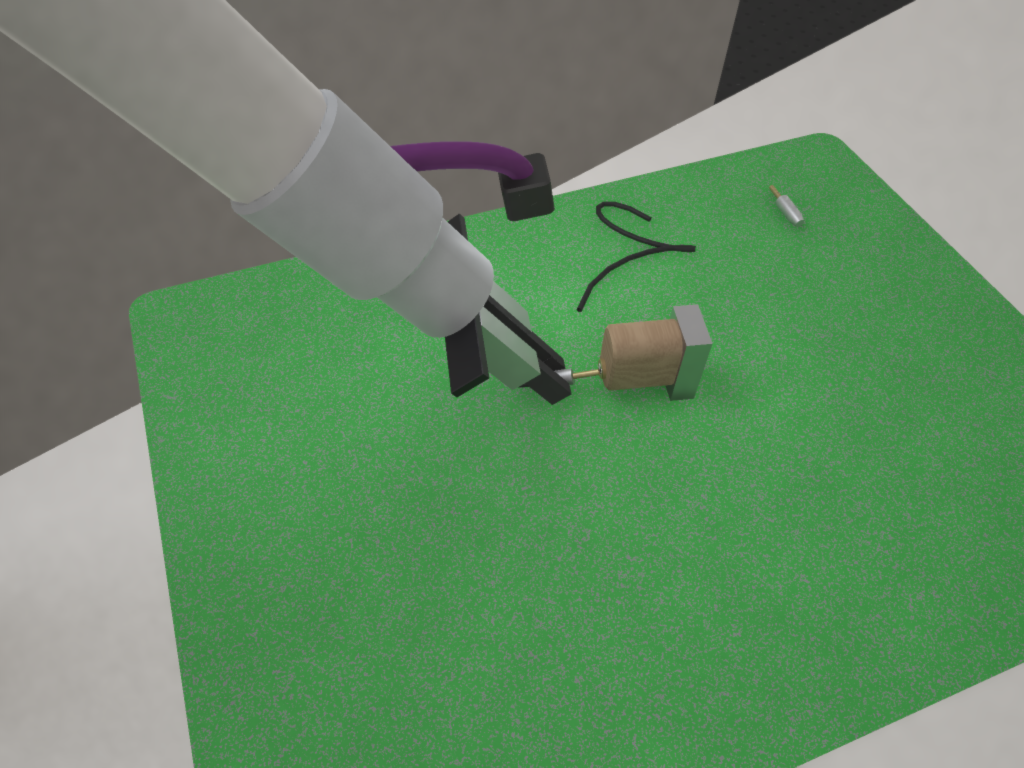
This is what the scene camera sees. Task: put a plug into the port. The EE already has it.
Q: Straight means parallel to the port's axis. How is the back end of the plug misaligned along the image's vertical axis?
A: Tilted down
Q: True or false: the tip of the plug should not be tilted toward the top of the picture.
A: True
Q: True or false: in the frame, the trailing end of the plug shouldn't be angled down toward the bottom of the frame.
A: True
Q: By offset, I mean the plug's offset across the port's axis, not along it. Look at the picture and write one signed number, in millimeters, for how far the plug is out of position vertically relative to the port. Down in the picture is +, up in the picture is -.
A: +1.9 mm
